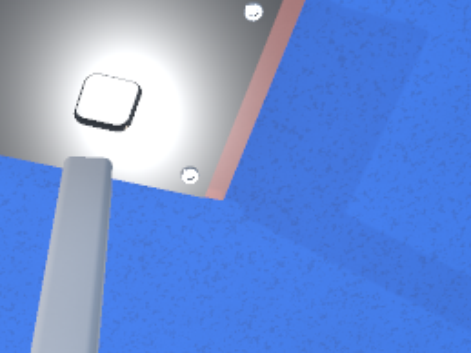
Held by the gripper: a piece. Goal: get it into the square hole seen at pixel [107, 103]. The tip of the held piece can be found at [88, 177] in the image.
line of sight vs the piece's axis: 29°
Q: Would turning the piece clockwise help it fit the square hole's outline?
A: Yes.
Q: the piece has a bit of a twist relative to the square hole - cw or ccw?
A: ccw
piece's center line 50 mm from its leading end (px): [70, 314]
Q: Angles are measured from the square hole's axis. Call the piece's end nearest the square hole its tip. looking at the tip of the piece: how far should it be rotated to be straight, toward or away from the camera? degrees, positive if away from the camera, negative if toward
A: -5°
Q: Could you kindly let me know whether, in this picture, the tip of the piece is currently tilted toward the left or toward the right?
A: The tip is tilted toward the right.
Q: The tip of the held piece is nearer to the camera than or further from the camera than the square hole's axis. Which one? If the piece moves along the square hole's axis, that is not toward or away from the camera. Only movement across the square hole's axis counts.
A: further
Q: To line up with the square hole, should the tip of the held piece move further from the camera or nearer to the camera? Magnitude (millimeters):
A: nearer, 15.7 mm
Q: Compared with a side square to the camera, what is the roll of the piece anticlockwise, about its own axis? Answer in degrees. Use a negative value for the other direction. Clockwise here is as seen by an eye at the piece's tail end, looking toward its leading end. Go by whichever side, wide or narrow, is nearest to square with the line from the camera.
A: 6
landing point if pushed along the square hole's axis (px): [86, 167]
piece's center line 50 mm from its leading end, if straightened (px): [104, 330]
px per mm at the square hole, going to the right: 4.6
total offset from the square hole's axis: 17.0 mm
